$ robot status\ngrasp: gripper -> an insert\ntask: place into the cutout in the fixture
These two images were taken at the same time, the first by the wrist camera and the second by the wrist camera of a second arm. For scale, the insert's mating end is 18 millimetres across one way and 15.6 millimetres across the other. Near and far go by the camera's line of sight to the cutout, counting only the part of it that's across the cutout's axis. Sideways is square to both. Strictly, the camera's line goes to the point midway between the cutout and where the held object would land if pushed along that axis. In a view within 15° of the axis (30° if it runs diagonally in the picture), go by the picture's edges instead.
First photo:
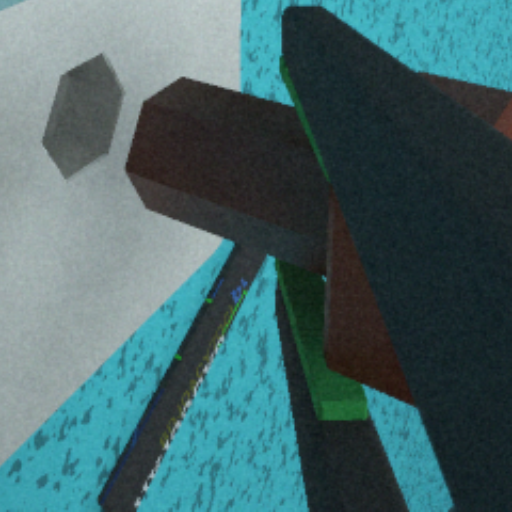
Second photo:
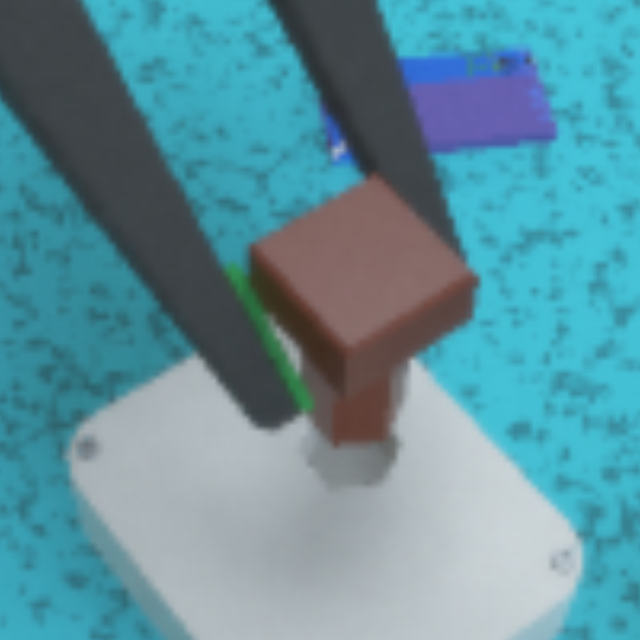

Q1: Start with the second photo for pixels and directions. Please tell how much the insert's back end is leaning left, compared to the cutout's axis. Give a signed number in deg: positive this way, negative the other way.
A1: 0.0

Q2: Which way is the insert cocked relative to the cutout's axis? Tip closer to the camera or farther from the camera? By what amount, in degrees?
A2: 0.0 deg

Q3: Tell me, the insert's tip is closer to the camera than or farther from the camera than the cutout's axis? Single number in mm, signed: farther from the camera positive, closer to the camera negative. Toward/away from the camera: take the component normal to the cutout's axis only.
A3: 0.0
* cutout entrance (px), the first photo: (85, 116)
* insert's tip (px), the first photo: (162, 141)
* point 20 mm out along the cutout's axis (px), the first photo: (206, 155)
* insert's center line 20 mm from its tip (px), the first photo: (299, 185)
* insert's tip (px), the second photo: (352, 406)
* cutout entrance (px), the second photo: (350, 445)
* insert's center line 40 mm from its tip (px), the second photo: (362, 264)
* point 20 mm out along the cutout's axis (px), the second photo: (354, 384)
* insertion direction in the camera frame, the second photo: [-0.05, 0.57, 0.82]
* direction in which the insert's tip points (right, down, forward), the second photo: [-0.05, 0.57, 0.82]
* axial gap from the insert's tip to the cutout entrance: 13.1 mm
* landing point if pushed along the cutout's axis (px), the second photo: (350, 445)
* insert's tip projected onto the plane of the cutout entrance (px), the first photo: (85, 116)
